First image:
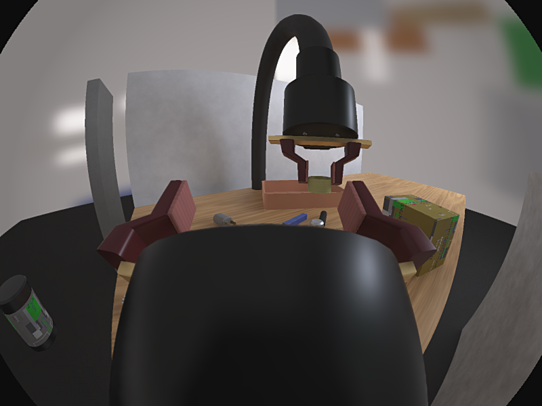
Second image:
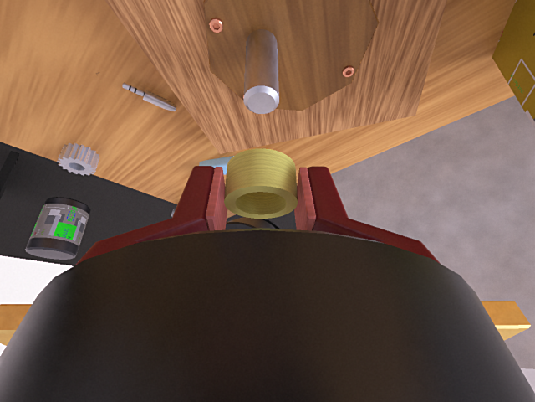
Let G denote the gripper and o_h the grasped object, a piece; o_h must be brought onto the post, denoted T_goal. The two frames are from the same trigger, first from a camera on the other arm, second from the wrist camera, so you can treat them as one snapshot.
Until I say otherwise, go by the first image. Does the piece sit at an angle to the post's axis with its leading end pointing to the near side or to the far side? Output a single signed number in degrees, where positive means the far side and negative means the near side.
0
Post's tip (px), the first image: (317, 220)
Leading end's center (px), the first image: (319, 191)
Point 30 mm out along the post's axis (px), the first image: (319, 195)
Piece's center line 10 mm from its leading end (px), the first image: (319, 181)
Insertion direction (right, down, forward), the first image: [0.00, 0.95, 0.31]
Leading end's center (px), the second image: (261, 169)
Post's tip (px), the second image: (261, 103)
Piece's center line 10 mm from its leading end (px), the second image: (261, 193)
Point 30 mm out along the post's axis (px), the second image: (261, 160)
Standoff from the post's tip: 34 mm
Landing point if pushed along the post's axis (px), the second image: (261, 102)
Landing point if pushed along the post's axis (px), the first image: (317, 220)
